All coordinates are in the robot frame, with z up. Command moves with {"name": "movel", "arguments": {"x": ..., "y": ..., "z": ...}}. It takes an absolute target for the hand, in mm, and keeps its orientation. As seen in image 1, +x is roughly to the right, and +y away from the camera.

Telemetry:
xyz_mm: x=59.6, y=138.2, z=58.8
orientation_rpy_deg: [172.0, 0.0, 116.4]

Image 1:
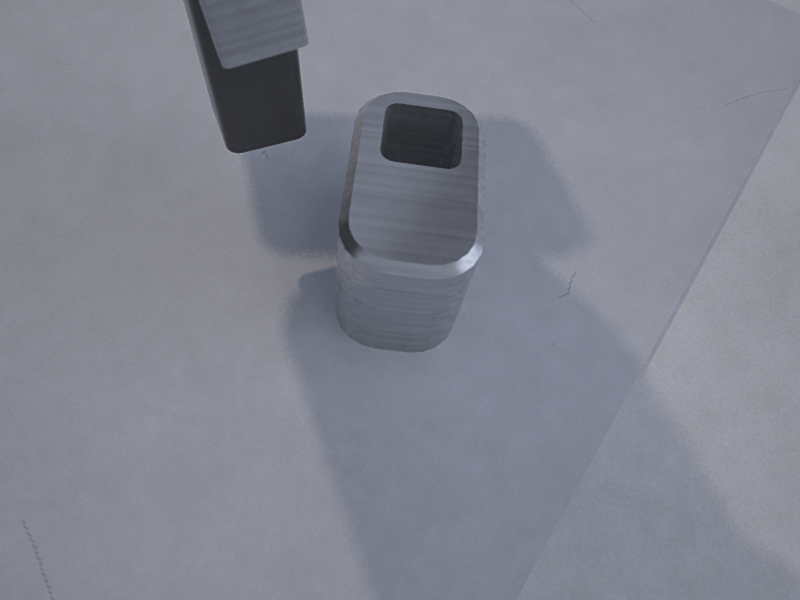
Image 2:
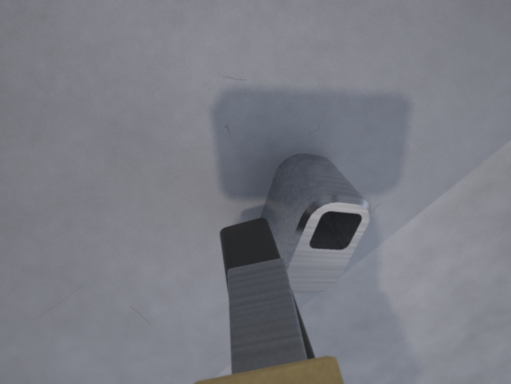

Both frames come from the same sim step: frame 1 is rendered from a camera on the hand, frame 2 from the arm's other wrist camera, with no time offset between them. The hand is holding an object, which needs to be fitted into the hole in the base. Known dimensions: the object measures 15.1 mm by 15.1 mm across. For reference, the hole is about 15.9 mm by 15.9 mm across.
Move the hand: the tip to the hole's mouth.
{"name": "movel", "arguments": {"x": 90.6, "y": 142.4, "z": 56.0}}
